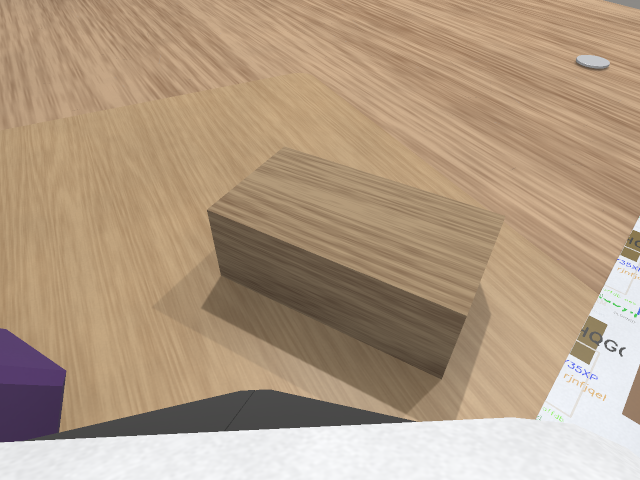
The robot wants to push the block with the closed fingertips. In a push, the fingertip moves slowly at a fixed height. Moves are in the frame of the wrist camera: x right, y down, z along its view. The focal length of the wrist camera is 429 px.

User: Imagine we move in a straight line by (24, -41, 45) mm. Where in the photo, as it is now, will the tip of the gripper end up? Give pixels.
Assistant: (345, 237)

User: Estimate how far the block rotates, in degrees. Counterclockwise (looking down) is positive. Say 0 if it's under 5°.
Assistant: 0

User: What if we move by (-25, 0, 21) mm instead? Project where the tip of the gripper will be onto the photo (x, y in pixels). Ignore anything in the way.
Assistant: (180, 379)
